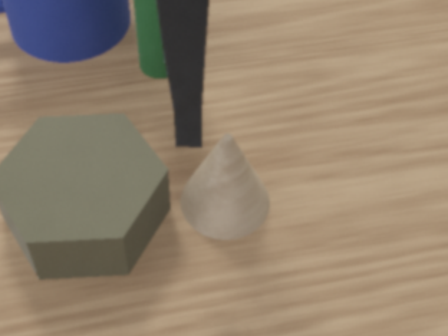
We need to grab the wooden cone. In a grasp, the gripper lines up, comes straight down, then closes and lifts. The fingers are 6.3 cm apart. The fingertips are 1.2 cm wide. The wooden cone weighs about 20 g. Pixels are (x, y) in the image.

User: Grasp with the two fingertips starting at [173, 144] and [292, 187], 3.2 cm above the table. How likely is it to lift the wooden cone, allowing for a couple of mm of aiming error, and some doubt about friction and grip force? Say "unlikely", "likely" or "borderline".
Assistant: likely
